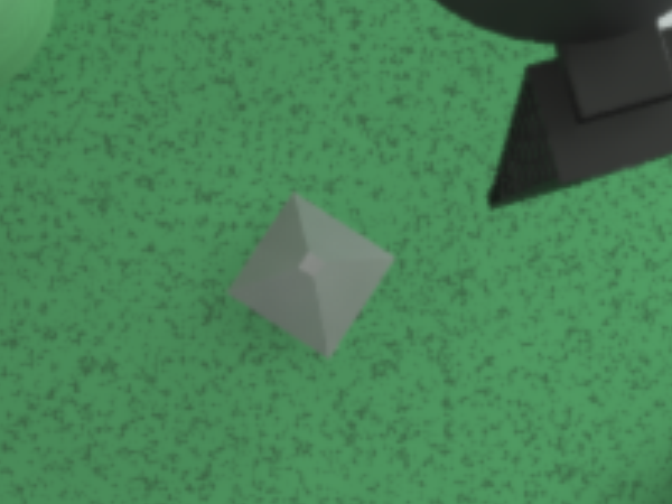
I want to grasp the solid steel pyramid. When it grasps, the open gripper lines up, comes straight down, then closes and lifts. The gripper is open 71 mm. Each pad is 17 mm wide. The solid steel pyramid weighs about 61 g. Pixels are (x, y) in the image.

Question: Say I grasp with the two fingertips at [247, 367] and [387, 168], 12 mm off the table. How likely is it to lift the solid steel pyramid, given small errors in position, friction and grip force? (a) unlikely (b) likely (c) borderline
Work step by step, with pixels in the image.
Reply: Way in: clear.
The fingers overlap it by 4 mm from their tips.
They meet a corner or a slope.
That's too steep for friction to hold.
Answer: a
